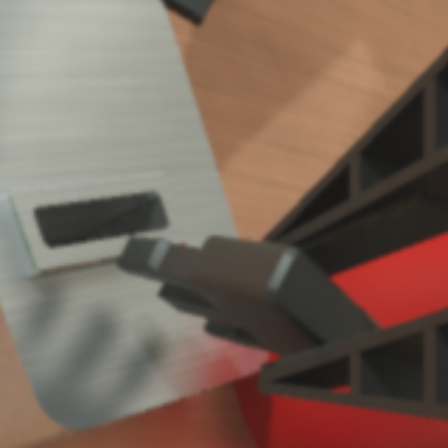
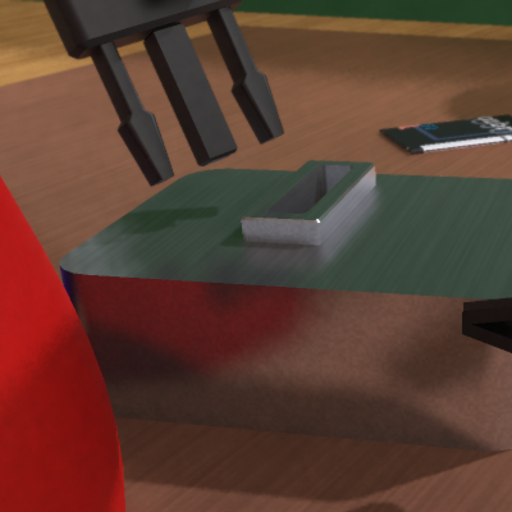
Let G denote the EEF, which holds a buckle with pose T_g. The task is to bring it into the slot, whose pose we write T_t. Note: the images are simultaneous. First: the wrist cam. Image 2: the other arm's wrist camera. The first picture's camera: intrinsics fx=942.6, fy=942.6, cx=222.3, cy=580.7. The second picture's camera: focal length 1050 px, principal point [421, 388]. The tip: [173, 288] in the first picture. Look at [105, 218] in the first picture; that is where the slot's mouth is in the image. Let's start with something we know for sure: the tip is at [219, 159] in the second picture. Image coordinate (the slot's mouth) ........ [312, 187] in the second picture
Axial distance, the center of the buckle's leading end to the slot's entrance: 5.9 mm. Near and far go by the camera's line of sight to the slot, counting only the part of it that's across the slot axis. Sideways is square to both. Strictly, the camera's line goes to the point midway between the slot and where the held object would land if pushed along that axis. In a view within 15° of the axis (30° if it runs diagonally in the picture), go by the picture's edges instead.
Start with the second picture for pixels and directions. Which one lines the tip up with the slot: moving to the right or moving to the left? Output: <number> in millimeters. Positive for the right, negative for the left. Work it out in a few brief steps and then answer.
Tip at [219, 159], slot at [312, 187]
Gap along the axis ≈ 5.9 mm
Pushed straight in, it lands at [222, 192]
Its miss has a component of 89.8 px to the left
Scale that way ≈ 5.59 px/mm
Offset = 89.8 / 5.59 = 16.1 mm
So: 16.1
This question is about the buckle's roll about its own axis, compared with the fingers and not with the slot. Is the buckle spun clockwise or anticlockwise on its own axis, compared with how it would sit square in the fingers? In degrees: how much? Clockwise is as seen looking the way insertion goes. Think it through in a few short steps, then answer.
Across its tip, its midline runs from [155, 183] to [278, 136]
Square in the fingers, that would run from [165, 178] to [267, 142]
So it's rolled about 18° clockwise
So: 18 deg clockwise
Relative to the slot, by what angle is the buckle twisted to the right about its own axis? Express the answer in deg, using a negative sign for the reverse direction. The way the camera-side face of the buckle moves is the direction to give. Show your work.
Across its tip, its midline runs from [155, 183] to [278, 136]
Matched to the slot, that would run from [186, 168] to [248, 151]
So it's rolled about 39° to the left
So: -39
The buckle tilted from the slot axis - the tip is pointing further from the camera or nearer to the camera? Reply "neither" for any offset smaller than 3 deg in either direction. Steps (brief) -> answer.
If it were straight, the buckle would be seen about 76° from end-on
It's seen about 94° from end-on
Its back end leans 94 - 76 = 18° further from the camera, so its tip points nearer to the camera
So: nearer
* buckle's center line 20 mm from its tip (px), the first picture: [244, 304]
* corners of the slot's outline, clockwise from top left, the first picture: [30, 207], [158, 190], [171, 228], [45, 250]
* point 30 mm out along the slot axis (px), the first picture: [214, 147]
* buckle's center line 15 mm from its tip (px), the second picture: [182, 78]
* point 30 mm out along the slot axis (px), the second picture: [299, 13]
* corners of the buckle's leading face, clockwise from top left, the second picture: [149, 187], [160, 180], [285, 132], [272, 140]
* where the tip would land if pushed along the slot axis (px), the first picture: [153, 298]
